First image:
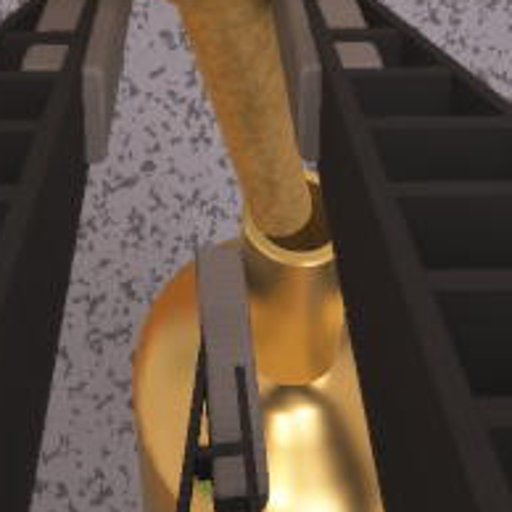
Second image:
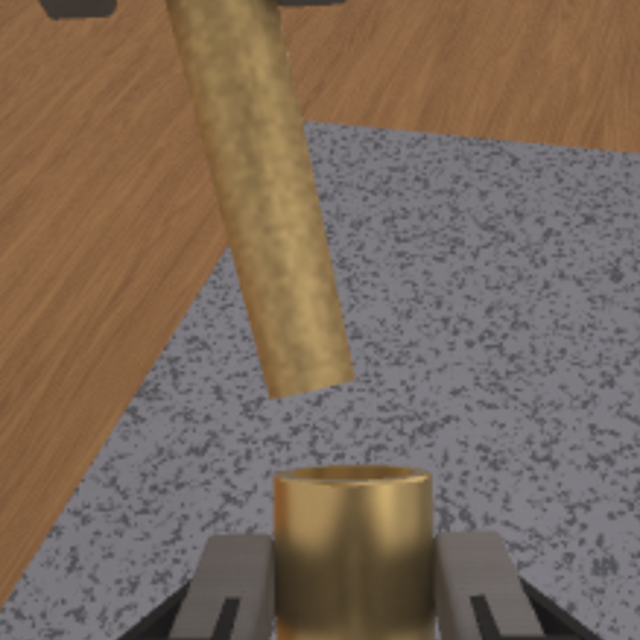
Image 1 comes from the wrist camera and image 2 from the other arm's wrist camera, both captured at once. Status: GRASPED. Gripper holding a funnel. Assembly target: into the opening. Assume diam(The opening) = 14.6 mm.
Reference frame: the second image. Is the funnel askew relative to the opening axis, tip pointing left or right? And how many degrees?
12.2° right
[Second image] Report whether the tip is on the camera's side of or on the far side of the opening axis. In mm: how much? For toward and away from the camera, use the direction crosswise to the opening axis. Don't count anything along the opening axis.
6.2 mm to the camera's side
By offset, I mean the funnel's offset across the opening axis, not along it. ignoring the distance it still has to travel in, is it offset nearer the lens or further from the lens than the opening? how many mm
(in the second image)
nearer the lens, 6.2 mm
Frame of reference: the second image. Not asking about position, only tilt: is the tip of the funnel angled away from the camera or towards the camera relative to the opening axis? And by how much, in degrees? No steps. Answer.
0.4° away
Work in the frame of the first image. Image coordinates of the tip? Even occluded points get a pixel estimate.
(280, 207)
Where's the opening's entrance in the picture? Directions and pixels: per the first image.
(297, 213)
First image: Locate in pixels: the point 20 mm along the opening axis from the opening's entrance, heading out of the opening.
(303, 130)
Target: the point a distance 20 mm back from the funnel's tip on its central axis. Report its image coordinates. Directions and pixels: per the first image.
(257, 123)
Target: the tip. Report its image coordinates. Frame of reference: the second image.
(312, 389)
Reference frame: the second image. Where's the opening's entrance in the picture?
(352, 472)
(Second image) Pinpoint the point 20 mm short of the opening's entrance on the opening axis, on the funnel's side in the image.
(350, 303)
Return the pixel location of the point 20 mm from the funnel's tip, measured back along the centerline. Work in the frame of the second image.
(271, 215)
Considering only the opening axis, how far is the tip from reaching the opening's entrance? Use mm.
10.1 mm
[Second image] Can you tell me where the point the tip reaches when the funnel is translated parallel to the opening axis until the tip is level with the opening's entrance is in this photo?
(314, 479)
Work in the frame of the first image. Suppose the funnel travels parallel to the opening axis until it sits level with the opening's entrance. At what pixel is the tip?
(278, 248)
